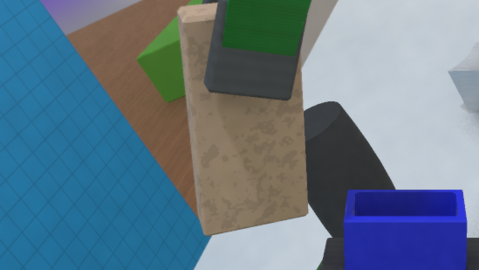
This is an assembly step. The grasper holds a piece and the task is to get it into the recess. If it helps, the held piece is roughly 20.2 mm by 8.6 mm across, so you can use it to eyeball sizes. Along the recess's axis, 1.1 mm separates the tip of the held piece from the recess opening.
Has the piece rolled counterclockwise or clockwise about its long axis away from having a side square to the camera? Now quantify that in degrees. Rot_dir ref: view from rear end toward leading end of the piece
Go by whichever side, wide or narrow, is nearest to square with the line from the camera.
10 deg counterclockwise
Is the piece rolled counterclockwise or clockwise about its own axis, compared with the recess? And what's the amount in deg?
22 deg counterclockwise
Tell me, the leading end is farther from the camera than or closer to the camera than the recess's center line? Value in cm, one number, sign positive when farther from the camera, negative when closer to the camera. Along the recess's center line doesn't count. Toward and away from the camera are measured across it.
-0.36
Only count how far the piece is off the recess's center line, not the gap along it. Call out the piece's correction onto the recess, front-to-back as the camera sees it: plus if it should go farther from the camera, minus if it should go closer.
+3.6 mm
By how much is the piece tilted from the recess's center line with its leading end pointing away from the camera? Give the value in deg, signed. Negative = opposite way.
0
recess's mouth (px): (405, 204)
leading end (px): (253, 217)
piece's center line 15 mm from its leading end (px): (248, 148)
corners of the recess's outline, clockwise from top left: (354, 192), (455, 192), (458, 216), (352, 216)
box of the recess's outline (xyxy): [352, 192, 458, 216]
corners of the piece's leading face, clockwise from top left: (201, 217), (295, 199), (305, 216), (207, 236)
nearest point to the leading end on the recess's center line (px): (405, 199)
